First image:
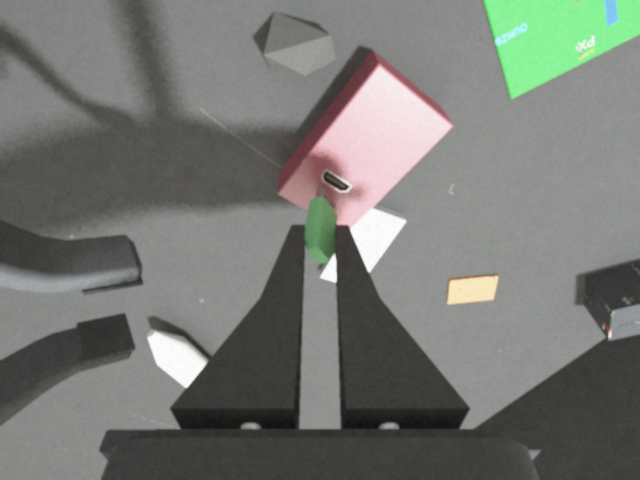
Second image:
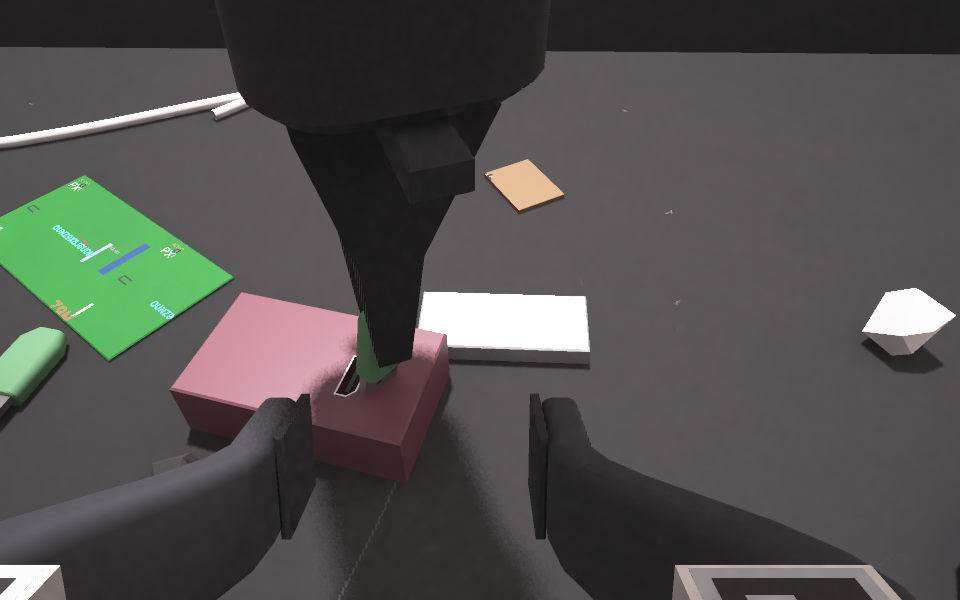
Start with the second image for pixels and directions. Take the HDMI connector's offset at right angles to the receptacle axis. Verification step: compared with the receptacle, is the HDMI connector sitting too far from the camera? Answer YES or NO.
NO
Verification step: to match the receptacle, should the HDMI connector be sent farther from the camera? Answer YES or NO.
YES
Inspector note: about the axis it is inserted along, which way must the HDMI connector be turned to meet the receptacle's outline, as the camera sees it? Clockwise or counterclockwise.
counterclockwise
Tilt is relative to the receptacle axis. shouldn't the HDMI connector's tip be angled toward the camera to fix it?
yes
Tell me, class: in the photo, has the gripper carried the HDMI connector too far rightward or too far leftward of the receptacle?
It has carried it too far rightward.
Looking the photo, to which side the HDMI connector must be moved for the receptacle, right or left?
Left
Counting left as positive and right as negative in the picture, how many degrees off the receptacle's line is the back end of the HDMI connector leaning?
-8°
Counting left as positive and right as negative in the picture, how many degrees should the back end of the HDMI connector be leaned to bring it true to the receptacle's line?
8°
